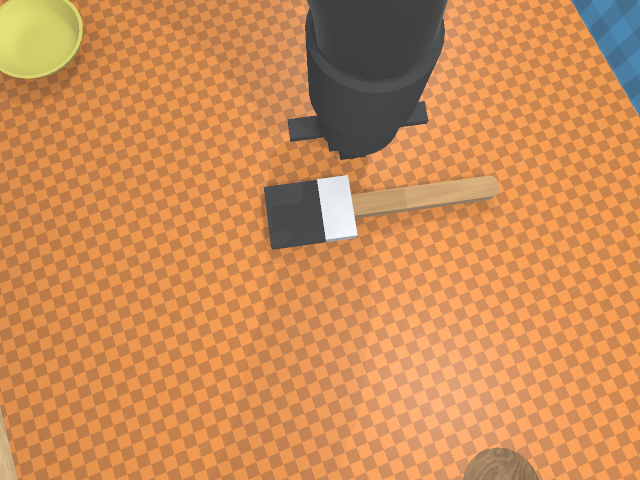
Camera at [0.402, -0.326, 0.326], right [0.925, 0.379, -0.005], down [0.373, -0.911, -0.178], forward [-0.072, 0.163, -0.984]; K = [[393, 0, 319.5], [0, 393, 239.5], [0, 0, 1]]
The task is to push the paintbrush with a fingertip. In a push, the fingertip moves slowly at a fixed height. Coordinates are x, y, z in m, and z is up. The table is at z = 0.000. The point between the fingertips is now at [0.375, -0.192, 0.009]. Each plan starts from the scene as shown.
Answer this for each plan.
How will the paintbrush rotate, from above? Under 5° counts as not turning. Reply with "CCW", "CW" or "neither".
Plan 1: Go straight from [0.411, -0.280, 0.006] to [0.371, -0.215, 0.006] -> CW
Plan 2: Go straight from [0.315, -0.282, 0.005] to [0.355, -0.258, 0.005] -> neither
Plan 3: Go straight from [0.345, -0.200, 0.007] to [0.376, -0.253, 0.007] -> CCW
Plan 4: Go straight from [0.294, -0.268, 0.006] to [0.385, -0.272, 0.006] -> CCW
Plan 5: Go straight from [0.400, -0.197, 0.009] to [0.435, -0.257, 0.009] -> CW
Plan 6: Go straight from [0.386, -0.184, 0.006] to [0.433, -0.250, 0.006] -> CW
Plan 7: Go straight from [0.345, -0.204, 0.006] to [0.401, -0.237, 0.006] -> neither
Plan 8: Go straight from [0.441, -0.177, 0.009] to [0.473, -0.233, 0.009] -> CW
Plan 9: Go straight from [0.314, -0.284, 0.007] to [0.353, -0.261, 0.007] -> neither
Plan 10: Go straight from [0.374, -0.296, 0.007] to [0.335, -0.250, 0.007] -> CW
